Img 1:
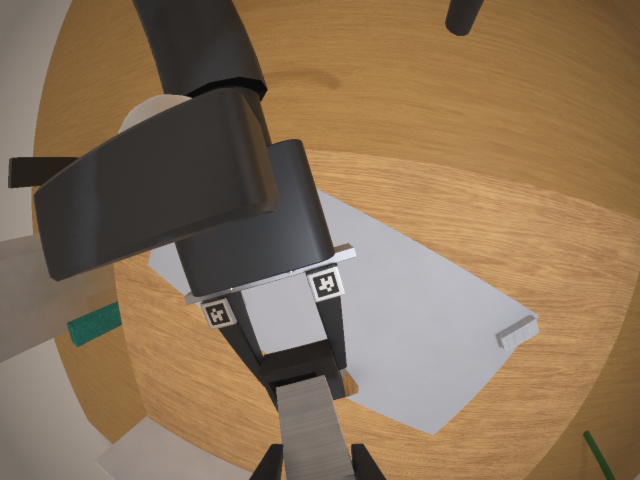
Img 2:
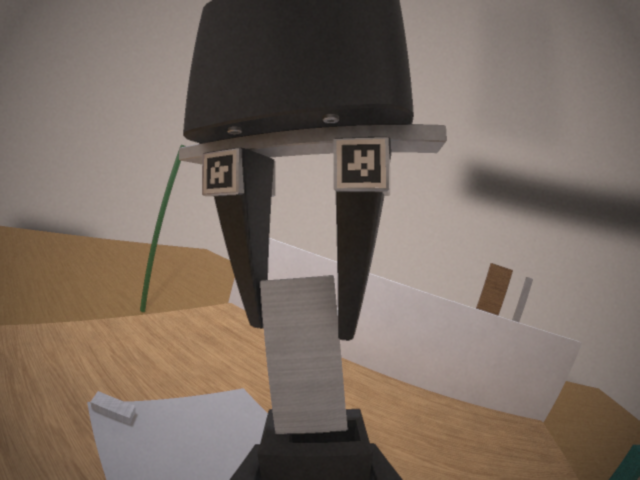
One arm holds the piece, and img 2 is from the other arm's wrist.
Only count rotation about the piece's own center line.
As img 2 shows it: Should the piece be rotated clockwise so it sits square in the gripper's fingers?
yes
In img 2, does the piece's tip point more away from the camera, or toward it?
away
